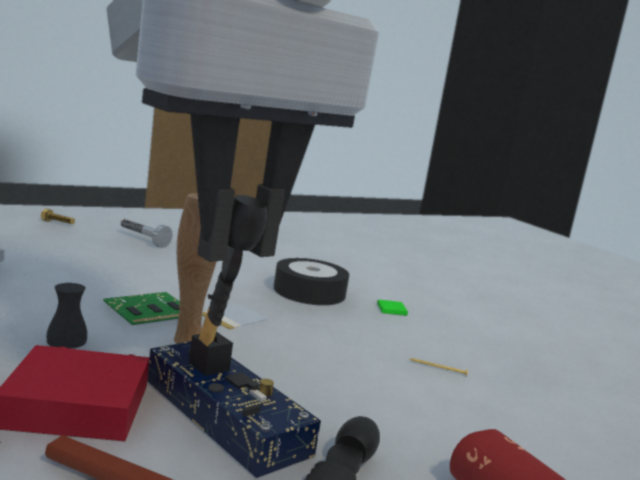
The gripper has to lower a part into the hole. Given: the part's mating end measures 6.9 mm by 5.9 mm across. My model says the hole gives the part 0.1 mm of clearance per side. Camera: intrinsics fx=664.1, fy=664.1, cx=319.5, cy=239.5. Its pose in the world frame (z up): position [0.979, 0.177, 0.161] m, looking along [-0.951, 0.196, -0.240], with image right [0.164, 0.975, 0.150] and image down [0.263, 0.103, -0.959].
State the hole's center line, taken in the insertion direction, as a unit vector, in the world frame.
[0.00, 0.00, -1.00]
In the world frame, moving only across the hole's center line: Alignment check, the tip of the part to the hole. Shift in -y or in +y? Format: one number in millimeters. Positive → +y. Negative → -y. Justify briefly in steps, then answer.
Move right ≈ 2.6 mm, along [0.05, 1.00, 0.00]
Move away from the camera ≈ 12.2 mm, along [-1.00, 0.05, 0.00]
y: 2.6 × 1.0 + 12.2 × 0.05 = 3.2 mm
Answer: +3.2
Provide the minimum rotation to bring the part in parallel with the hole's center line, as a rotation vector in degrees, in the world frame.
[9, -6, 0]
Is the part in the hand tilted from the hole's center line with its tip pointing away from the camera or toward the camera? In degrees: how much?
away, 5°
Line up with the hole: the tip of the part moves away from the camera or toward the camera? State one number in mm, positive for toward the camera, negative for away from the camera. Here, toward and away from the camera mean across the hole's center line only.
-12.2
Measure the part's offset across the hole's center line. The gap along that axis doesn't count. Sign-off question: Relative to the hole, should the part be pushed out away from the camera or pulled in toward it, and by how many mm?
Out away from the camera, 12.2 mm
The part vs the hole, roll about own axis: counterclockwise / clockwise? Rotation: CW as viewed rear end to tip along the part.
clockwise
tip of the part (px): (206, 341)
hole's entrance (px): (212, 339)
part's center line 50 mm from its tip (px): (237, 243)
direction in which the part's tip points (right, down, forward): [-0.32, 0.90, 0.30]
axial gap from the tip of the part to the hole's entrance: 3.6 mm
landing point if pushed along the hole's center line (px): (205, 349)
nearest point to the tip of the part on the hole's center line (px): (213, 331)
